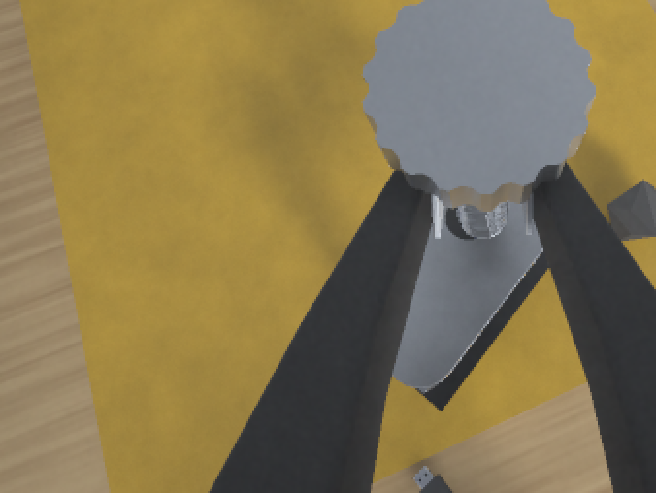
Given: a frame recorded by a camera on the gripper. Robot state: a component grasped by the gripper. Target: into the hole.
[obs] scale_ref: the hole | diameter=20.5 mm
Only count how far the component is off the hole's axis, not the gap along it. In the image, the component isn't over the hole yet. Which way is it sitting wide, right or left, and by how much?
Right, 5.8 mm

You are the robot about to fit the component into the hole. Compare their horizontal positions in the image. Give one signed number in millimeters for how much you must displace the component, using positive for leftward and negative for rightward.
+5.8 mm

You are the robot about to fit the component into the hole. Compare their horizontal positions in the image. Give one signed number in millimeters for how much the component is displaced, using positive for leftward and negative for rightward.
-5.8 mm

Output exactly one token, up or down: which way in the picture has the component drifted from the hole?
down

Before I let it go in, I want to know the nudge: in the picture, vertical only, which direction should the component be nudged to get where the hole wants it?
Up
